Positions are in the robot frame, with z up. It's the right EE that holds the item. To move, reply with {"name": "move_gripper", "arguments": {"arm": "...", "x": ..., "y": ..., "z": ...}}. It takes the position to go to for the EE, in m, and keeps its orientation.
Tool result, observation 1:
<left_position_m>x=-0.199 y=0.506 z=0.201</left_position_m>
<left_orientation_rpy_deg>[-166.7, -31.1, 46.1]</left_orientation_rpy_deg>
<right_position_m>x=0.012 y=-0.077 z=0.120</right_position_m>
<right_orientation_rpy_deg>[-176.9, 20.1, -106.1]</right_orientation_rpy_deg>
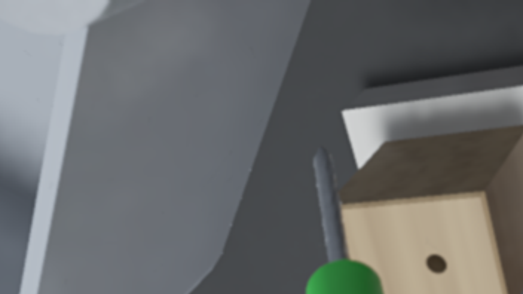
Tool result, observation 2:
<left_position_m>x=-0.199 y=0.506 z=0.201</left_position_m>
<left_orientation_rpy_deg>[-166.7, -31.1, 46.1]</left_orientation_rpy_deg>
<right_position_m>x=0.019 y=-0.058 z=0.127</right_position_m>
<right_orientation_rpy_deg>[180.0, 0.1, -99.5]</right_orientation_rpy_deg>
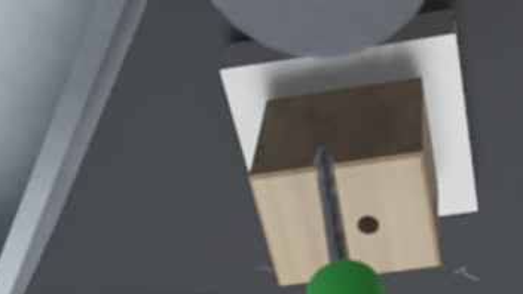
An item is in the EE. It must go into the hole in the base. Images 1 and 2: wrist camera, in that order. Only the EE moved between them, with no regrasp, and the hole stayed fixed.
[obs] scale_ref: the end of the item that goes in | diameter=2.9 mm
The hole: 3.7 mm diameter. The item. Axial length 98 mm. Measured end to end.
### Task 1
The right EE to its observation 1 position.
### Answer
{"name": "move_gripper", "arguments": {"arm": "right", "x": 0.012, "y": -0.077, "z": 0.120}}
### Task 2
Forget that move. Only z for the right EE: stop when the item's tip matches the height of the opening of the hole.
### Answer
{"name": "move_gripper", "arguments": {"arm": "right", "x": 0.019, "y": -0.058, "z": 0.126}}
